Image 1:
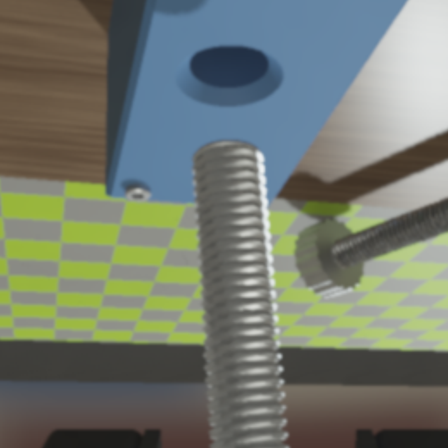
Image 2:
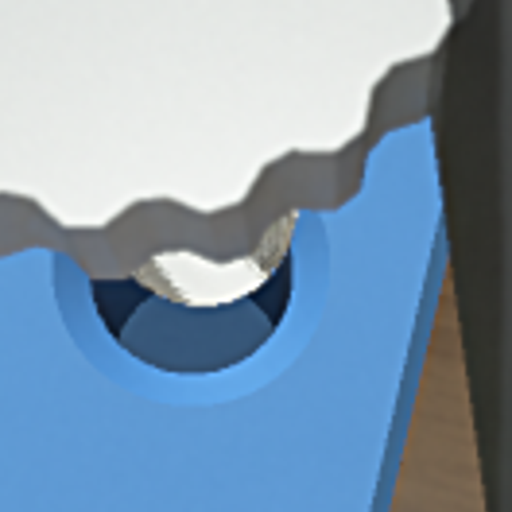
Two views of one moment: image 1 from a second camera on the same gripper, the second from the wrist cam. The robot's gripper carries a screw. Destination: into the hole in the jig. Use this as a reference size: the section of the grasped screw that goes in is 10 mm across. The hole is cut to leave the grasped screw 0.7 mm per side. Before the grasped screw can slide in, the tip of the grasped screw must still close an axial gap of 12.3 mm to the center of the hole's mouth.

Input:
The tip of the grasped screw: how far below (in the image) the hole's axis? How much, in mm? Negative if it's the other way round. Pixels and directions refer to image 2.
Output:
-0.2

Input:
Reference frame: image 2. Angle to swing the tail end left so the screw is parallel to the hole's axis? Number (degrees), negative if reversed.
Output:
-2.3

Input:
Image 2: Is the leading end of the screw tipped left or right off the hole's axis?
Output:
Right

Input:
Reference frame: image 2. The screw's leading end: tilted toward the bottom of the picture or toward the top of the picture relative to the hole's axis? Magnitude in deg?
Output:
Up, 1.2°
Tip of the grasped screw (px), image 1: (226, 156)
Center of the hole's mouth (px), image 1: (229, 78)
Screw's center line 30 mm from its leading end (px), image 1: (242, 364)
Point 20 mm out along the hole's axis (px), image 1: (234, 206)
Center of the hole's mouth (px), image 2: (190, 264)
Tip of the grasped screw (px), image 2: (202, 212)
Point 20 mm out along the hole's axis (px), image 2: (184, 183)
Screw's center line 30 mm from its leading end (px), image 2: (164, 70)
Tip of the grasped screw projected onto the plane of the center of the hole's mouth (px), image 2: (204, 260)
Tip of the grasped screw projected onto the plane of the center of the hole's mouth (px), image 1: (224, 79)

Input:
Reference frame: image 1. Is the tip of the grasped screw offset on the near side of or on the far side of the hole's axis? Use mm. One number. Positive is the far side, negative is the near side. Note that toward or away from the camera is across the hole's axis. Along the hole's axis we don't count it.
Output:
0.3

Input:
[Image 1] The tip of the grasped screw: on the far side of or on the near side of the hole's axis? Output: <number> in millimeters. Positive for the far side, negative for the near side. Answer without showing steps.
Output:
0.3

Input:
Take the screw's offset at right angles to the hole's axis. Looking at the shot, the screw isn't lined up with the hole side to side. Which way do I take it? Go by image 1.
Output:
Right

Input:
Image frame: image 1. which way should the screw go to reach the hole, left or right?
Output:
right

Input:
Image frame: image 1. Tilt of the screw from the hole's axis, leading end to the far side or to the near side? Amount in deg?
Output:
Far side, 1.2°

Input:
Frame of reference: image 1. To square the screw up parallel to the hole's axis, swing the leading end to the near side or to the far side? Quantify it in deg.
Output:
Near side, 1.2°
